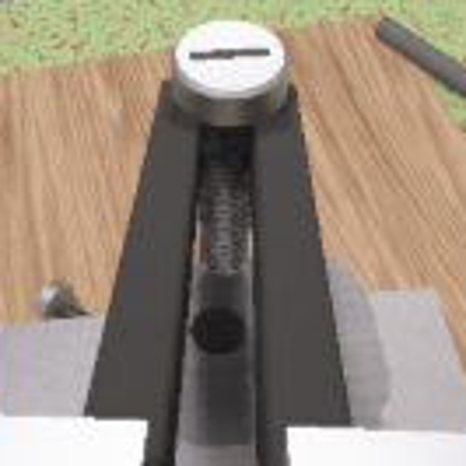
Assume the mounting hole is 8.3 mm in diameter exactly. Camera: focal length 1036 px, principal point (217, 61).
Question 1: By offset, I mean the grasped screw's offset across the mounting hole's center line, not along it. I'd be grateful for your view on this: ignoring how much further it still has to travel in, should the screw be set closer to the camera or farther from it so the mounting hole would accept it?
closer
